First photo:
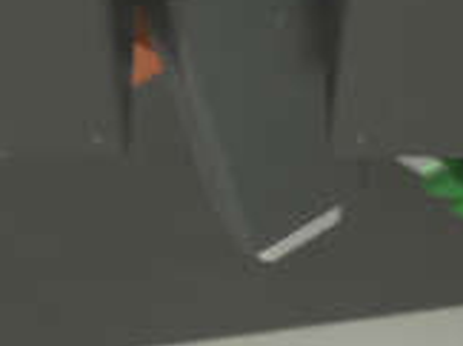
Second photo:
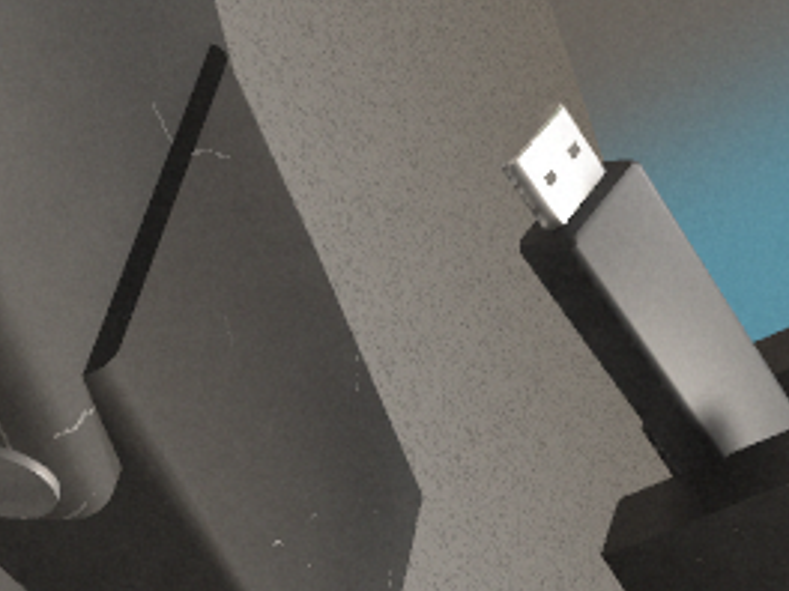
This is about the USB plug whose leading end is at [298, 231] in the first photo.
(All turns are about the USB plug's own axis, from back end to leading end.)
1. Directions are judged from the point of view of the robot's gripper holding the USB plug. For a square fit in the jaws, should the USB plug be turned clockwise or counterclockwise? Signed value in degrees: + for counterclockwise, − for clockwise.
-30

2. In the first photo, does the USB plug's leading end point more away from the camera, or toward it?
Away
